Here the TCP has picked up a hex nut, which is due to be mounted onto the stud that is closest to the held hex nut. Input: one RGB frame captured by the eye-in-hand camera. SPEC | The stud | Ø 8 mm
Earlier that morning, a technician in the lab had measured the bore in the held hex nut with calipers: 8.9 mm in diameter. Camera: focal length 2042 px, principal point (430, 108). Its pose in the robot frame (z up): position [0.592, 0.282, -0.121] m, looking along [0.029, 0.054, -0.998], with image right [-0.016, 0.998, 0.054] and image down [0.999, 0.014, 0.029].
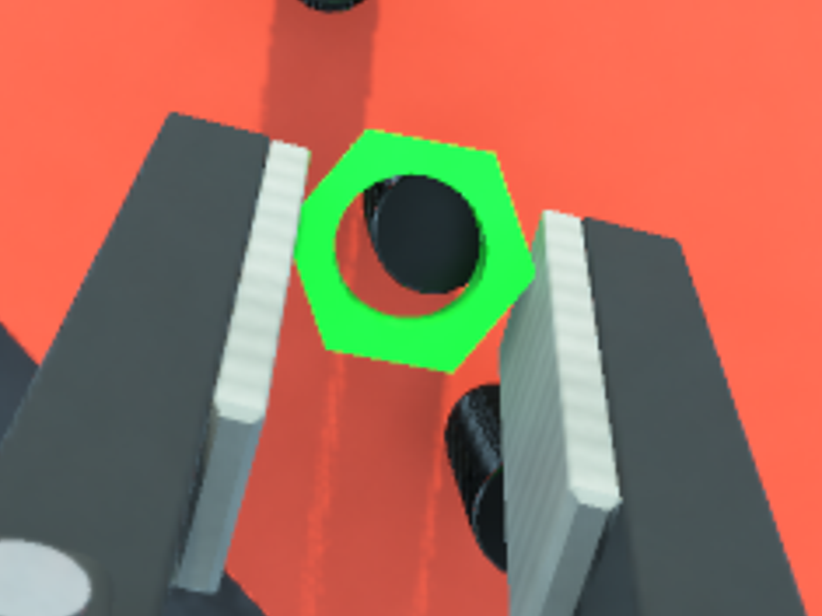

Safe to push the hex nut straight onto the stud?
Not yet. Tilt the hex nut's rear end 2 deg down in the image, pivoting on its leading end. Shift the hex nut 1.7 mm right and 0.7 mm up in the image. Then guide it straight on.

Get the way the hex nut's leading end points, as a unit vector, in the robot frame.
[0.04, 0.02, -1.00]

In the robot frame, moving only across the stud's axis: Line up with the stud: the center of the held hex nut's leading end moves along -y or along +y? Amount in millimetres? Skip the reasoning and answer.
+y, 1.7 mm

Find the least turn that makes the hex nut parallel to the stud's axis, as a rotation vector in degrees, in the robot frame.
[-1, 2, 0]
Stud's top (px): (435, 231)
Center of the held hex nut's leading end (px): (407, 244)
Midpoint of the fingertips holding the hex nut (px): (406, 250)
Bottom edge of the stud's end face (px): (435, 293)
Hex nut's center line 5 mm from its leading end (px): (409, 249)
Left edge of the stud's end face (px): (372, 231)
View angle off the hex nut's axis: 4 deg
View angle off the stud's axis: 6 deg
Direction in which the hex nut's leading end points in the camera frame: [-0.04, 0.01, 1.00]
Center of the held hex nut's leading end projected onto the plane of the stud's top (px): (407, 243)
